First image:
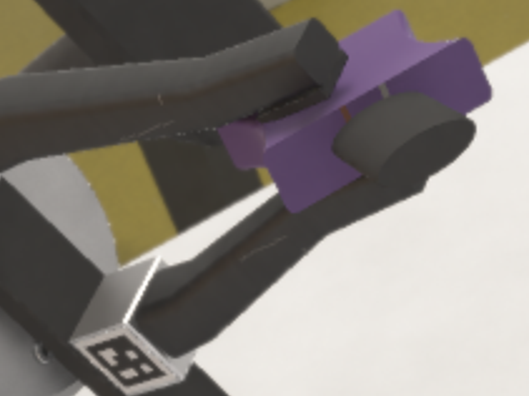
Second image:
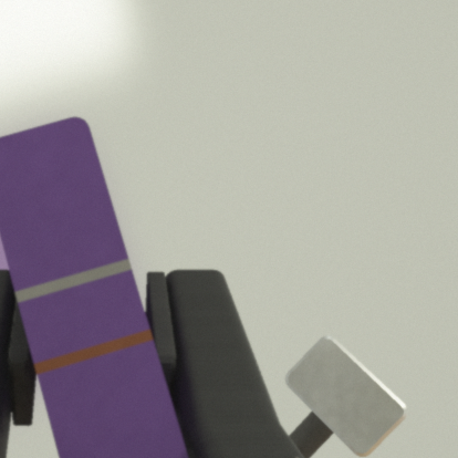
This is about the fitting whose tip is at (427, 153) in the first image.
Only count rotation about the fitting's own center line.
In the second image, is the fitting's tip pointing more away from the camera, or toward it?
Away
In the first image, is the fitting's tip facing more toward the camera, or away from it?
Toward
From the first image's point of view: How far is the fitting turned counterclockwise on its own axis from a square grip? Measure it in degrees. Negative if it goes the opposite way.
-16.2
